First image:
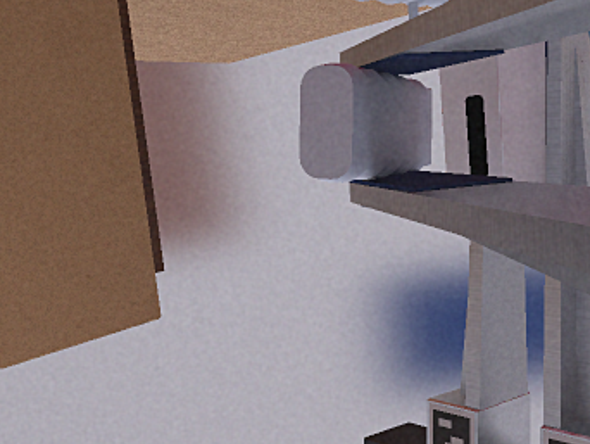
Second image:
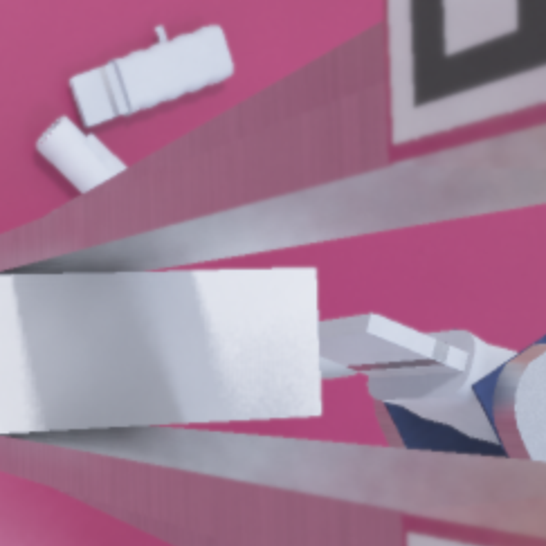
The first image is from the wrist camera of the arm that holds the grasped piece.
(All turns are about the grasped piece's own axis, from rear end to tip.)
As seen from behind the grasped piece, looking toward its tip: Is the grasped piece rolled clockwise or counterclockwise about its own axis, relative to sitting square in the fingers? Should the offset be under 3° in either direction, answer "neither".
clockwise
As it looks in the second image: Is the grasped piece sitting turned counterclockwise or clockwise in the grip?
counterclockwise
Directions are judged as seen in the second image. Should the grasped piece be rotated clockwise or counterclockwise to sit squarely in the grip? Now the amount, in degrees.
clockwise, 4.3°
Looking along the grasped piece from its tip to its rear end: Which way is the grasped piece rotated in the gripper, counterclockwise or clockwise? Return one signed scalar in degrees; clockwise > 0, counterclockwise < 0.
-4.3
